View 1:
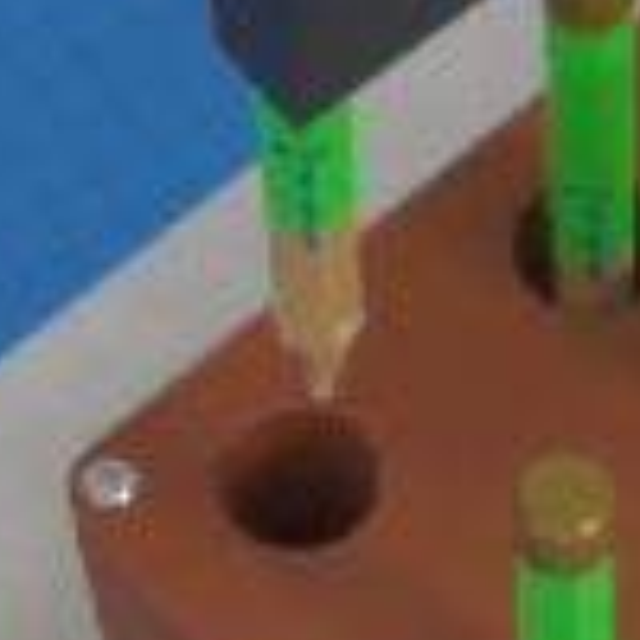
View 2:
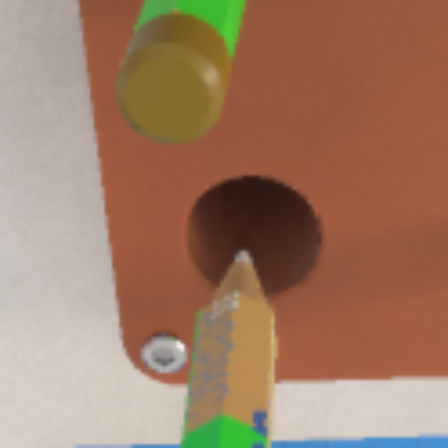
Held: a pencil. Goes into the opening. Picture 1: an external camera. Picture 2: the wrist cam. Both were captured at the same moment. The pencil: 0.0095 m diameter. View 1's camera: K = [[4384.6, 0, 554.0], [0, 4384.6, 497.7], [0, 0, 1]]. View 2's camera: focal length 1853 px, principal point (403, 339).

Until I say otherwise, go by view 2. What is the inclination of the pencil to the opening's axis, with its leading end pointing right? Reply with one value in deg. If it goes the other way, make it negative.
-2

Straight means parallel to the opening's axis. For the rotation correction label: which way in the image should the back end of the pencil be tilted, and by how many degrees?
Left, 2°

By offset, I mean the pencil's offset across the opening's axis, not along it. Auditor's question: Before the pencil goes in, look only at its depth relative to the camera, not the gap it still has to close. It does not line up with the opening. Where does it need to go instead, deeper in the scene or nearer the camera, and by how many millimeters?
Deeper in the scene, 4.2 mm

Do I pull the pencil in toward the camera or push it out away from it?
Push it out away from the camera, 4.2 mm.
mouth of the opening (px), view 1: (299, 476)
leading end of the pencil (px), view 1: (323, 397)
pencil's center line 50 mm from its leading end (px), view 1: (306, 160)
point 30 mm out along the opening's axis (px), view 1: (280, 341)
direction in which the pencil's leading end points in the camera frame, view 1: [-0.02, 0.42, 0.91]
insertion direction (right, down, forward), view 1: [0.01, 0.45, 0.89]
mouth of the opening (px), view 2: (252, 239)
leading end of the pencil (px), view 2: (243, 254)
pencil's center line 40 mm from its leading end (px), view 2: (228, 432)
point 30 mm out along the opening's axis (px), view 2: (233, 357)
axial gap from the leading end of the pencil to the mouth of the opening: 12.7 mm
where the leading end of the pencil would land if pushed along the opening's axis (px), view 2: (251, 208)
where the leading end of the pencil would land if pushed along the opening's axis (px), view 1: (330, 452)

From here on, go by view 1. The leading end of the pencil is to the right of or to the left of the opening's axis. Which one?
right

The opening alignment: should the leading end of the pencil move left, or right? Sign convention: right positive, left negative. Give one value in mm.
-3.6
